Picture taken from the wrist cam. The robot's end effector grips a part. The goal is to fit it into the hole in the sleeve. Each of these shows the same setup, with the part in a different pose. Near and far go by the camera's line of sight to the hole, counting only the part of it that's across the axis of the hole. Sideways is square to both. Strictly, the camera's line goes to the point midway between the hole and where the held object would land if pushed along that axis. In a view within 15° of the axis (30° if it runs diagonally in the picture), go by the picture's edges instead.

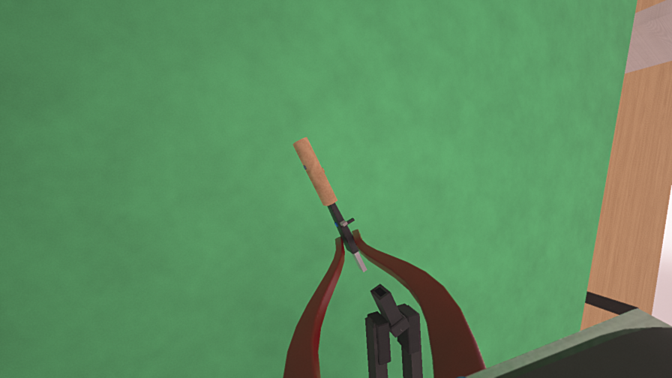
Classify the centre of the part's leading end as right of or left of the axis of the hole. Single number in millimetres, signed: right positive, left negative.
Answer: -3.5
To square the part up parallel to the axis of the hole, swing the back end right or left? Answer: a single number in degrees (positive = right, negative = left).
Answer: 0.7
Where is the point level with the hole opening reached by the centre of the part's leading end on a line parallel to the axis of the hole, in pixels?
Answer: (363, 269)

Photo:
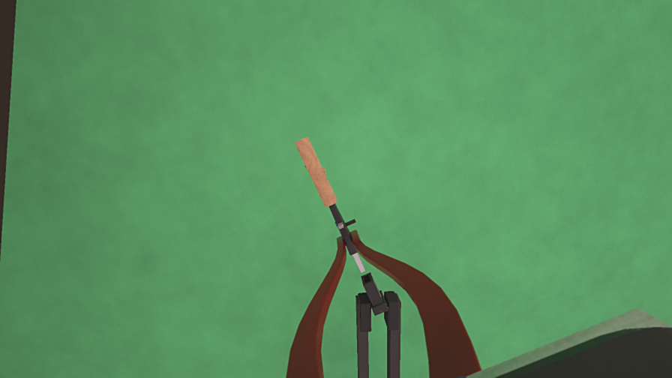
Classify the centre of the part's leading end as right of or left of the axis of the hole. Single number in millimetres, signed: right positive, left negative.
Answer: 0.0
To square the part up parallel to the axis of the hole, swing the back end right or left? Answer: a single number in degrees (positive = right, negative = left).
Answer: 0.0
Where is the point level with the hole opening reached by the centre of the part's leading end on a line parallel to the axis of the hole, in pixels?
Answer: (366, 278)

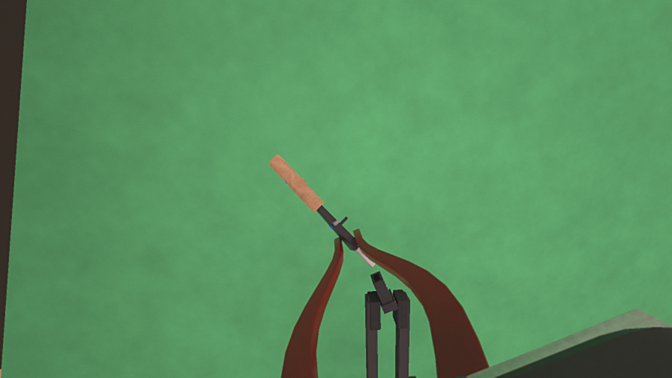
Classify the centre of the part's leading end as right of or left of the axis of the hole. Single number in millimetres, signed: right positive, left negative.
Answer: 0.9
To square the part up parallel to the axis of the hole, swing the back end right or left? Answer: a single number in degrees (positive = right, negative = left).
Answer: 18.3
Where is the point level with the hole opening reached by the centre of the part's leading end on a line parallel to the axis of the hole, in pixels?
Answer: (379, 281)

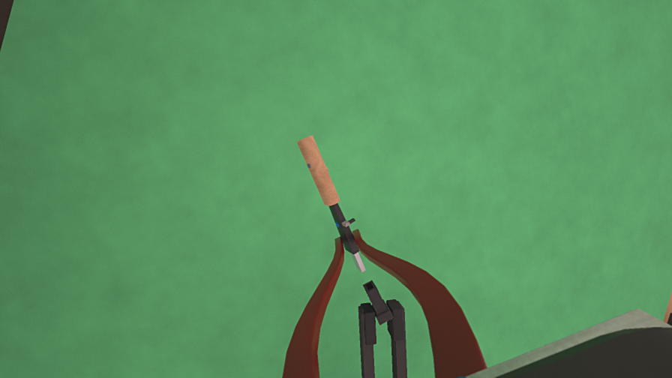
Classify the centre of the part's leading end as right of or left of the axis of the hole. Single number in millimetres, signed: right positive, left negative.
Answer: -0.1
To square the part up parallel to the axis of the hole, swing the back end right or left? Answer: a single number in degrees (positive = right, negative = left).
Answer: -1.9
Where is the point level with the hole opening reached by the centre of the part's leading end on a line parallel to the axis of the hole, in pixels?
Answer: (368, 284)

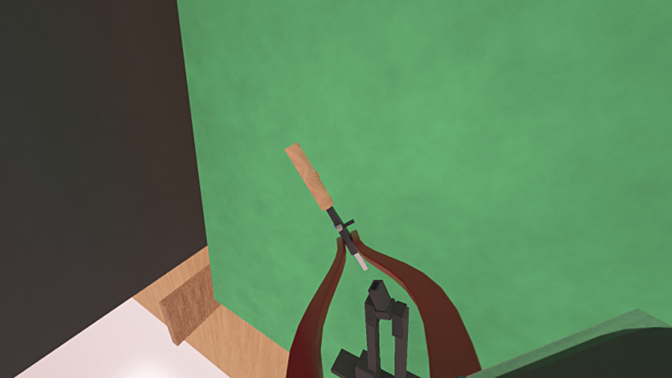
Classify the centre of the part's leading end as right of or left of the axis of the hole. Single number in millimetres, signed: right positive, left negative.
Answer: -1.0
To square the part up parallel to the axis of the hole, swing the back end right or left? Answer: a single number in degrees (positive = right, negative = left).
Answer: 5.7
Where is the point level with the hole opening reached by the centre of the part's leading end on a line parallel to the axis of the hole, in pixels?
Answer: (374, 287)

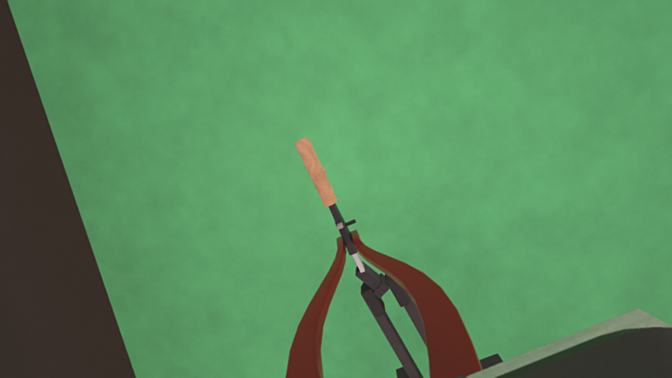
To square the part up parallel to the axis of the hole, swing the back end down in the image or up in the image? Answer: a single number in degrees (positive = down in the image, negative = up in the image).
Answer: 23.4
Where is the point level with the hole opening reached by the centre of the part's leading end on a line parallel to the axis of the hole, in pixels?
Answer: (363, 270)

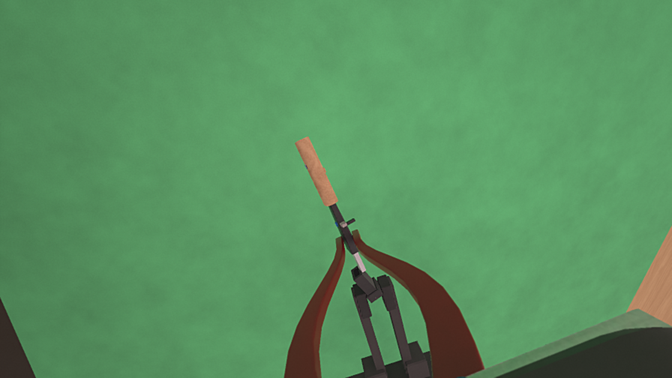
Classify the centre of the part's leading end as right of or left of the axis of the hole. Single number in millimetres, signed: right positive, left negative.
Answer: 4.5
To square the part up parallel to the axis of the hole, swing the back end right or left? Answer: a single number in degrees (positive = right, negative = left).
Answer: -15.7
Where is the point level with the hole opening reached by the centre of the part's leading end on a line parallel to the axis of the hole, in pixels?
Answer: (364, 271)

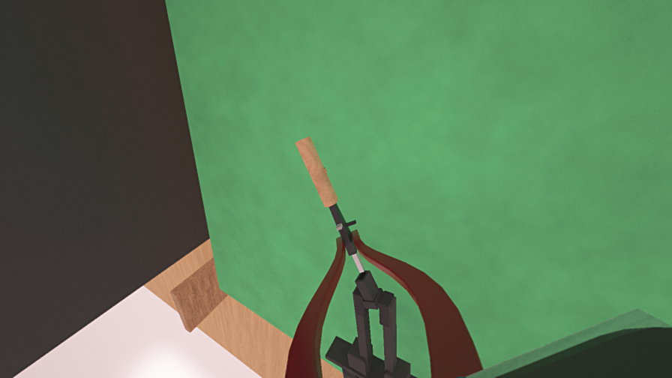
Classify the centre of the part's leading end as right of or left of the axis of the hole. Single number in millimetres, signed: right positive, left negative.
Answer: 1.9
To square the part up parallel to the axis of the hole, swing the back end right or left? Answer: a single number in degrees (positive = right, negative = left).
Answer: -1.9
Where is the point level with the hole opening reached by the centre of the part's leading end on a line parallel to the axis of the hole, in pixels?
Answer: (366, 278)
